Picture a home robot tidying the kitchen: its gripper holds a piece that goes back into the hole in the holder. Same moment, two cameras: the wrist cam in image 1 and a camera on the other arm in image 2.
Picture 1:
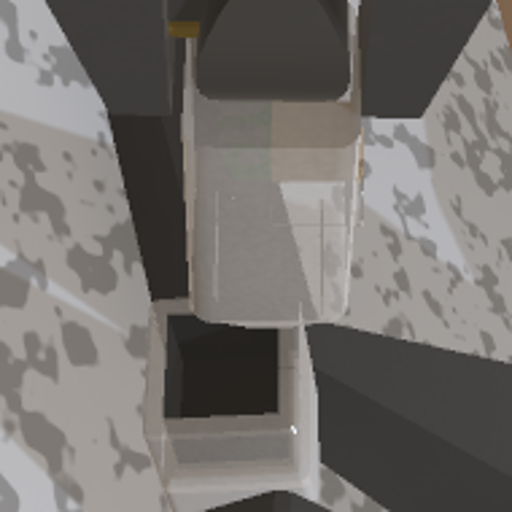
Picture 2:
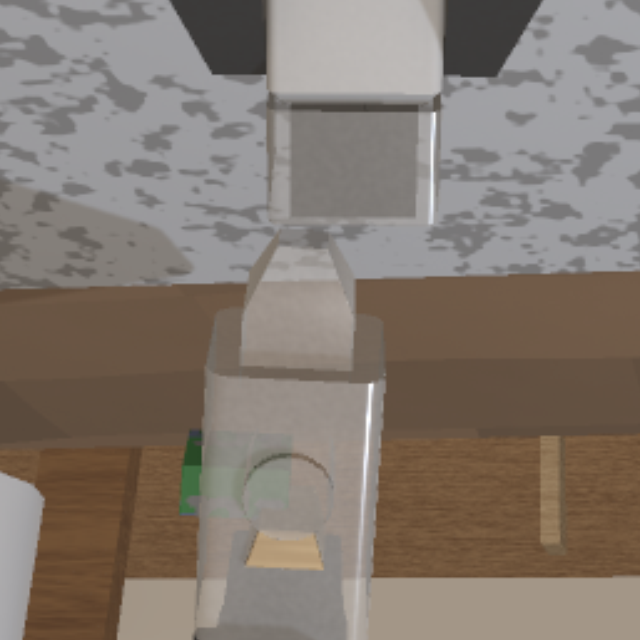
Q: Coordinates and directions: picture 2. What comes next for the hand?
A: Swing the piece's tail end 3 deg right and 7 deg to the far side, pivoting on its tip. Move the piece 4.6 mm right and 4.8 mm to the far side. Then slide it straight in.
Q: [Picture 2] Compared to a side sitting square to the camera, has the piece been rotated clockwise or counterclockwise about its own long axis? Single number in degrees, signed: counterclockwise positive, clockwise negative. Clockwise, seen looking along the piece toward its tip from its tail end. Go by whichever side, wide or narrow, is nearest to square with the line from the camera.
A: +1
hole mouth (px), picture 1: x=222, y=362
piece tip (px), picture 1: x=268, y=307
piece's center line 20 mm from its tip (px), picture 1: x=270, y=190
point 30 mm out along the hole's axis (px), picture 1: x=176, y=202
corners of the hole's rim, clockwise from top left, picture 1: x=167, y=314, x=279, y=308, x=278, y=413, x=162, y=419
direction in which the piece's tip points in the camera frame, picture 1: [-0.03, 0.67, 0.74]
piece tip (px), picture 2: x=303, y=238
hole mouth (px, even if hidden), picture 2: x=353, y=189
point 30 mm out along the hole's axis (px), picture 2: x=350, y=458
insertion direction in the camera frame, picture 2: [0.02, -0.95, -0.32]
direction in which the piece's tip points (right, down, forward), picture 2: [0.06, -0.98, -0.21]
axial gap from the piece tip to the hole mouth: 2.6 mm
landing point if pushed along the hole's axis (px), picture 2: x=303, y=213
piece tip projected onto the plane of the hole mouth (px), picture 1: x=271, y=319
